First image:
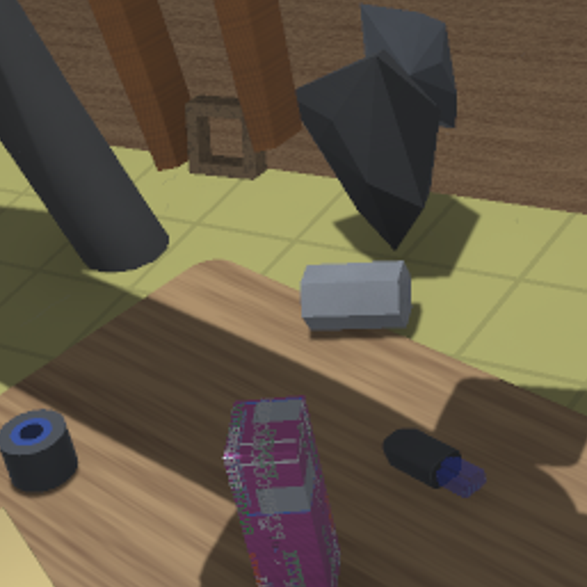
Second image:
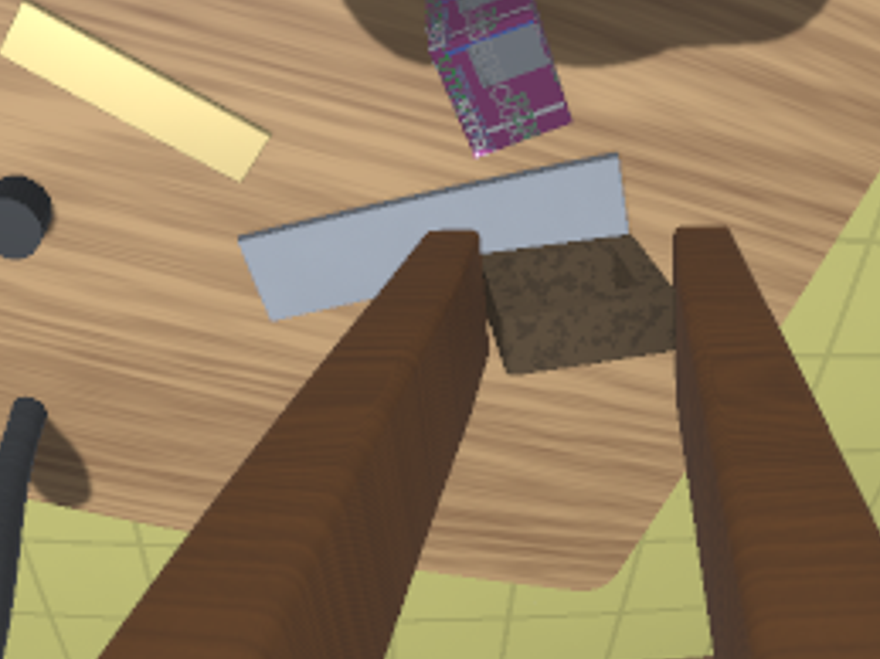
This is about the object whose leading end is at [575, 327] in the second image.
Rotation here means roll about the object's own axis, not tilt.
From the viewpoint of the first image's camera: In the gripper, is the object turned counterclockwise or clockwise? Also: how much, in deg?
clockwise, 16°

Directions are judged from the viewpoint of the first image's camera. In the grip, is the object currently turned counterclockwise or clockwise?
clockwise

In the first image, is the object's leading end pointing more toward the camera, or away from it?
toward

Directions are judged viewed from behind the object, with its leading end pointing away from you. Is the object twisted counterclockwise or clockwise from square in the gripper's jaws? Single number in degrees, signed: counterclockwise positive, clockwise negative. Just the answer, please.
+16

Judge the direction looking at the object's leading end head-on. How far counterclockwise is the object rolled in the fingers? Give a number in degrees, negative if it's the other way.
-16
